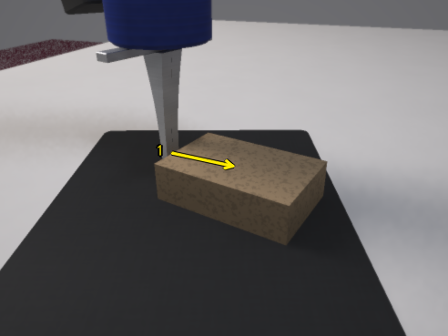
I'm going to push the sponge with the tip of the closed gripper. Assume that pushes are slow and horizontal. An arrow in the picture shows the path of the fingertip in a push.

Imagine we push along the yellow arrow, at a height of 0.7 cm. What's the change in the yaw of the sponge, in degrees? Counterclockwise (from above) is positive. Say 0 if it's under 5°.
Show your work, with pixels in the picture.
The push goes from (172, 153) to (232, 166).
In the picture, it goes mostly right.
The center of mass is at (241, 180). Projected to the push's height, it's at (241, 189).
The push's line passes above the center of mass.
Pushing right, above the center of mass, turns it clockwise.
Answer: -15
